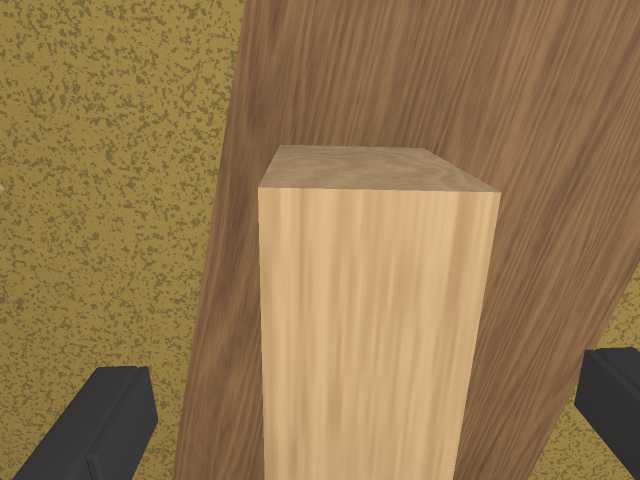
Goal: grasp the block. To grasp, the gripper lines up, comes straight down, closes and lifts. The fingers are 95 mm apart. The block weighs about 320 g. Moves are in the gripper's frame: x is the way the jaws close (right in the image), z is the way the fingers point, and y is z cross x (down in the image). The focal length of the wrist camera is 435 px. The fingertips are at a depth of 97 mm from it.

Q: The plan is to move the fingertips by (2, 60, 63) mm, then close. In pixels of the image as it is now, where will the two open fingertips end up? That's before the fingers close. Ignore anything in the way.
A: (235, 409) and (468, 401)

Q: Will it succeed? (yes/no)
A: yes

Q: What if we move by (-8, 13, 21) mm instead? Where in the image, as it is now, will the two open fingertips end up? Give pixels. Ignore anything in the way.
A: (159, 383) and (498, 370)
